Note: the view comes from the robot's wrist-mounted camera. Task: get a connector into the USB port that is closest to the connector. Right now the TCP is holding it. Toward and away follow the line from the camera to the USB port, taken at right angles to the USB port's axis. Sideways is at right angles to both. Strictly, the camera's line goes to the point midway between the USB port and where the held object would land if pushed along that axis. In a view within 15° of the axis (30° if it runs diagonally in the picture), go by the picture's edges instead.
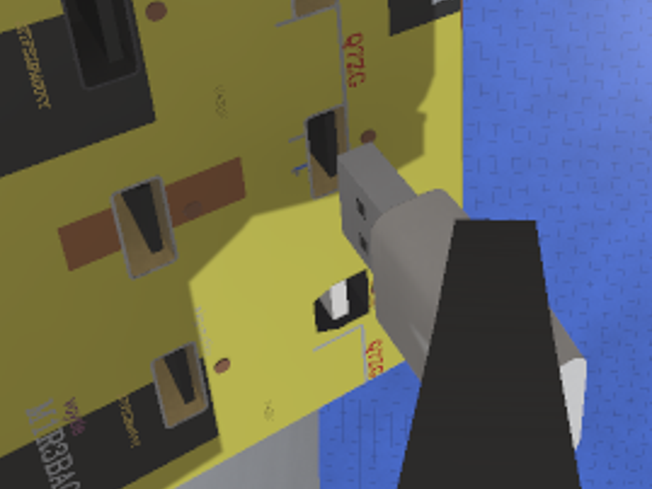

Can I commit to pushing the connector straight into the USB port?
Yes. It's lined up and straight, so guide it straight in.
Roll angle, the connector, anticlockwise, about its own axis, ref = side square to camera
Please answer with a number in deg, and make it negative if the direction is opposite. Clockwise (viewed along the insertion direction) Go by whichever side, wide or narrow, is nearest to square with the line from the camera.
-24
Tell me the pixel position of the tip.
(356, 187)
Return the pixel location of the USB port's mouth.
(328, 152)
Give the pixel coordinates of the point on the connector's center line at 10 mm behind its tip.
(400, 242)
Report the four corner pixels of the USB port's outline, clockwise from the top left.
(306, 119), (343, 104), (349, 183), (314, 198)
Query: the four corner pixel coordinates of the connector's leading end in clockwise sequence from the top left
(335, 154), (371, 139), (376, 217), (341, 233)
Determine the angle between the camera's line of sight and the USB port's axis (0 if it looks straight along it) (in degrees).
46°
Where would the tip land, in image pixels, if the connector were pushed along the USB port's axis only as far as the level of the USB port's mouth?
(328, 152)
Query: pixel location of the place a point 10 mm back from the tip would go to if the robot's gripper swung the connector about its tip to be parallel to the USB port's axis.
(400, 242)
